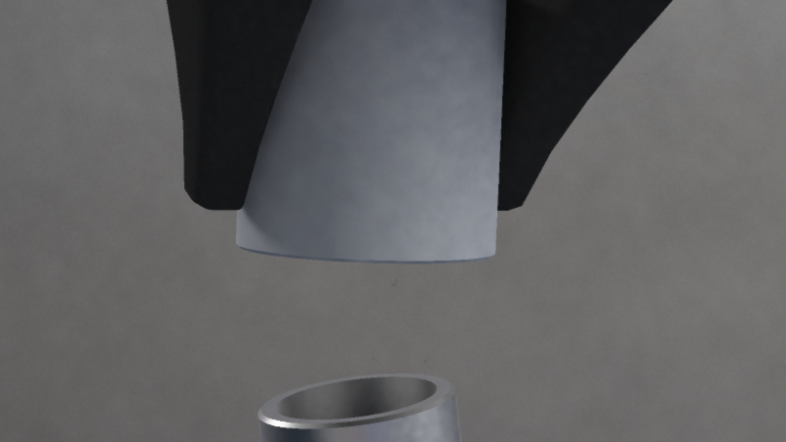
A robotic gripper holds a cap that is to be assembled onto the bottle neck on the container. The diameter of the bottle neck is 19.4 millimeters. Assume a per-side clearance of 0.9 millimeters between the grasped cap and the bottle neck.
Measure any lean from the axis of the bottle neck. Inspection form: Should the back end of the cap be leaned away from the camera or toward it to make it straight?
The back end should be leaned 4° toward the camera.
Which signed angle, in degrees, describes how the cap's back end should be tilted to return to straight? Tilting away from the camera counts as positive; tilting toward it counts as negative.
-4°
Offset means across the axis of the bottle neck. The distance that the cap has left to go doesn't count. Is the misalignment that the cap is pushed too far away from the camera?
Yes
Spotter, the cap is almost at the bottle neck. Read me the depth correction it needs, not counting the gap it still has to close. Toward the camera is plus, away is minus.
+1 mm
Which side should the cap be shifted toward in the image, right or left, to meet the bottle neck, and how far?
Left, 3 mm
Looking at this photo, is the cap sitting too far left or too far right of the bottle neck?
It's sitting too far right.
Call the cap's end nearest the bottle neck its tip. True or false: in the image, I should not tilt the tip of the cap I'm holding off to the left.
True
